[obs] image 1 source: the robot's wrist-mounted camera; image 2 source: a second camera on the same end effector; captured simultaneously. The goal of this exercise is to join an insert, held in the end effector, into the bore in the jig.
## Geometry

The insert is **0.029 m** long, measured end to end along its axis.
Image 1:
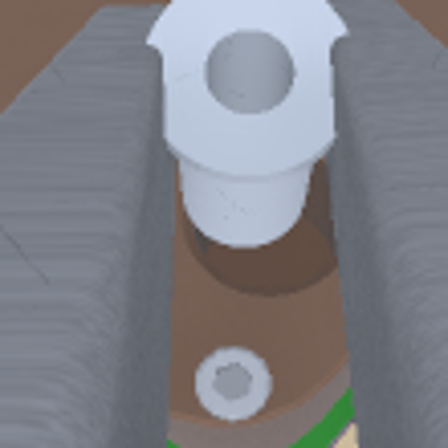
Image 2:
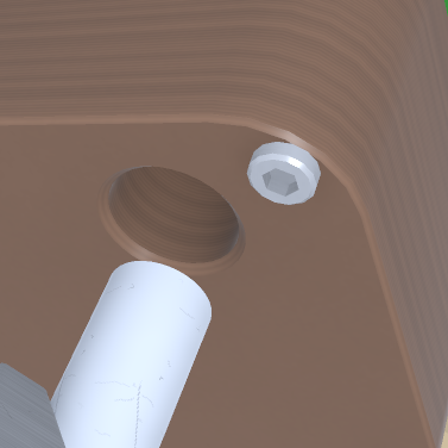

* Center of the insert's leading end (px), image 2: (159, 299)

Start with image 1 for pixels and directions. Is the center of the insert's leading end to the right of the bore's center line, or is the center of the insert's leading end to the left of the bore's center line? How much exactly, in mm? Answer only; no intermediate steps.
2 mm left

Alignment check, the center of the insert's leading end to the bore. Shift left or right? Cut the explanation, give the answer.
Right
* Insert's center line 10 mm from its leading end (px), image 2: (119, 390)
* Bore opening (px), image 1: (269, 211)
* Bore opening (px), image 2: (169, 222)
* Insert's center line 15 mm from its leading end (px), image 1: (246, 135)
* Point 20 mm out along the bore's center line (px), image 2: (92, 404)
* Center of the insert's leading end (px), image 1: (244, 187)
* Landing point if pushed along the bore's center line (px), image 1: (245, 210)
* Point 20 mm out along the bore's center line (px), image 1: (269, 143)

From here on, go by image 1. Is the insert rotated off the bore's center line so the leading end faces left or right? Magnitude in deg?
1° left
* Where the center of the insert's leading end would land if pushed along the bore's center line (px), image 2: (186, 235)

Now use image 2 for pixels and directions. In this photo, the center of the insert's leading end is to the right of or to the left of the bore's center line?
Right

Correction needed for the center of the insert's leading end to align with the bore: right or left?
Left

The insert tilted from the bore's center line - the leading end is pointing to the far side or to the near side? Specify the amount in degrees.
1° to the far side
